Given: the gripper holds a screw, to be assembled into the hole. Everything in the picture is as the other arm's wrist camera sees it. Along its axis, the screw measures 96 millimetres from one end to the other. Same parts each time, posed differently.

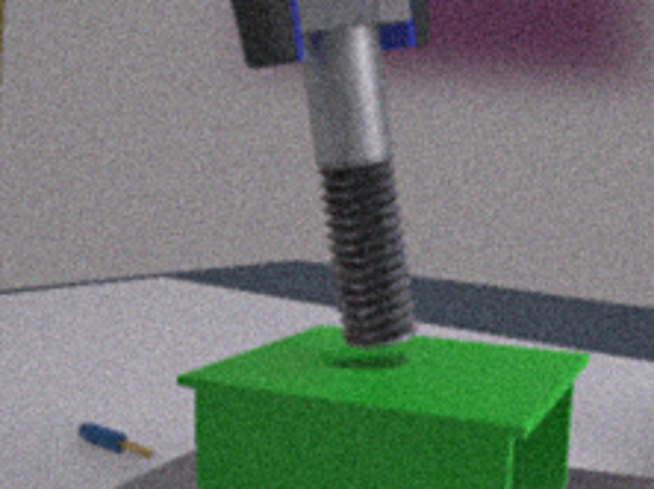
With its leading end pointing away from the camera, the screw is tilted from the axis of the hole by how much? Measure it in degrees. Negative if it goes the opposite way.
7

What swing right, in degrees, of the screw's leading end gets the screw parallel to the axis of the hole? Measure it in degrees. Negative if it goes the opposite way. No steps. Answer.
-10

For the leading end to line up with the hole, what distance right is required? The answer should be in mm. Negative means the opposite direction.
-4
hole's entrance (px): (362, 358)
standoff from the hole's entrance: 6 mm

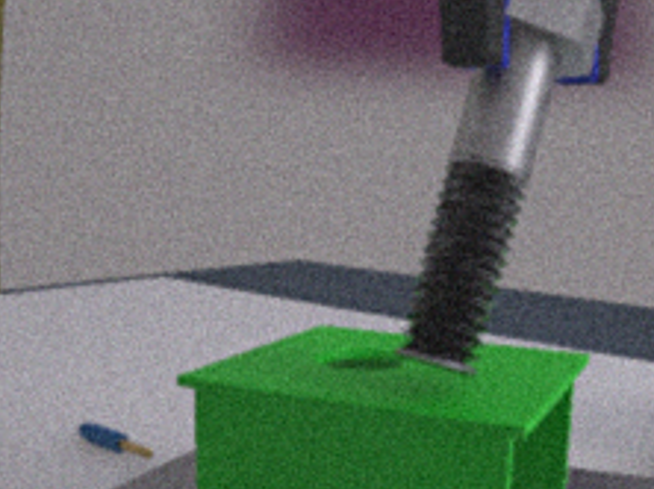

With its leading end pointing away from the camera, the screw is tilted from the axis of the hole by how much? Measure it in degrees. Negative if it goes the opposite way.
-14

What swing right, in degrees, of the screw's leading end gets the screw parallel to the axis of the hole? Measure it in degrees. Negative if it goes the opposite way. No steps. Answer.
14

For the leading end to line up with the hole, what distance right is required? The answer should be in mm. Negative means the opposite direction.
-17
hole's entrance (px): (362, 358)
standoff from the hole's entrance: 6 mm

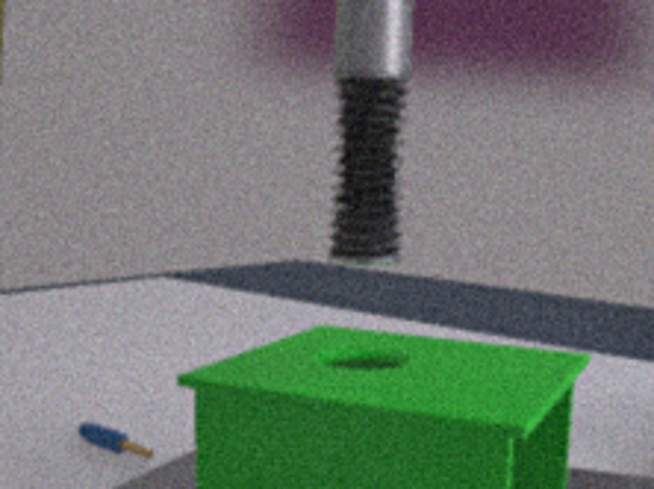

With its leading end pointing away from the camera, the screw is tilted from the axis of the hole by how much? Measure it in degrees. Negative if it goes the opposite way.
0

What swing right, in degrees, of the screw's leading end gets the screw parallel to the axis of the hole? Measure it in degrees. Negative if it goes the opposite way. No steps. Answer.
0

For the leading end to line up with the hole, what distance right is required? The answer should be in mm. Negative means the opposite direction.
0
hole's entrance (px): (362, 358)
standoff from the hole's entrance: 25 mm
